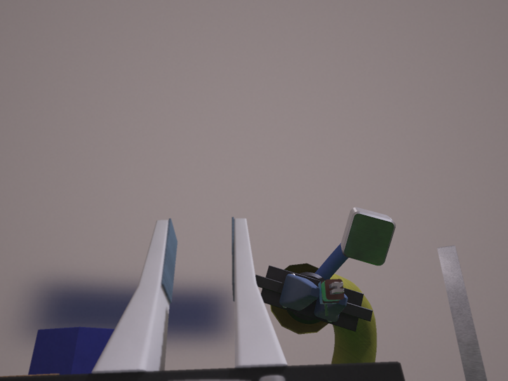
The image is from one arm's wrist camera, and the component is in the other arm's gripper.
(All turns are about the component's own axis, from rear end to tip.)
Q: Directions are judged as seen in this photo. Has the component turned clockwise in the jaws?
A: No

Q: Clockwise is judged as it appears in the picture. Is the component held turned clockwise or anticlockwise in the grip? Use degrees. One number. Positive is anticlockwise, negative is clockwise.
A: +19

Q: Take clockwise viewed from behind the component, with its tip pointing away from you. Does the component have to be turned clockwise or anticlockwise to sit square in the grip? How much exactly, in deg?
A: Anticlockwise, 19°

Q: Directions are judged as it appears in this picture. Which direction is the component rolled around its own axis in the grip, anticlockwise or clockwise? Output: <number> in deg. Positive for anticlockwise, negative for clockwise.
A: +19
